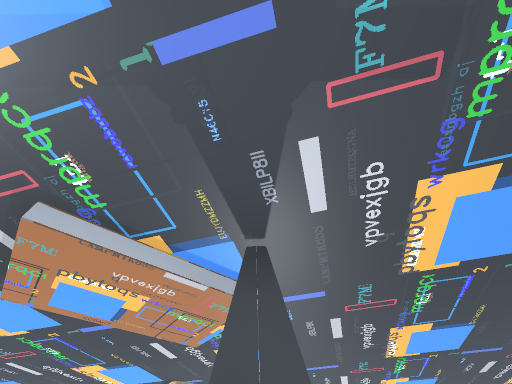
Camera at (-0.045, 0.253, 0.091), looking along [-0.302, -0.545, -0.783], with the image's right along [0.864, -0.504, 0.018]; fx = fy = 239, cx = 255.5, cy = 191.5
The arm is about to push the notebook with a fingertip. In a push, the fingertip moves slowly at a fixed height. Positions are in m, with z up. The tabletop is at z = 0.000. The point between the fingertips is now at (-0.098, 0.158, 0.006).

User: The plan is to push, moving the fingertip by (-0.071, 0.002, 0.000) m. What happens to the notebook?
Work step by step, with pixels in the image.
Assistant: The push goes from (256, 249) to (159, 284).
In the image, it goes mostly left.
The center of mass is at (139, 294).
The push's line passes through the center of mass.
Pushing left, through the center of mass, slides it with almost no turn.
Answer: It slides along with almost no turn.
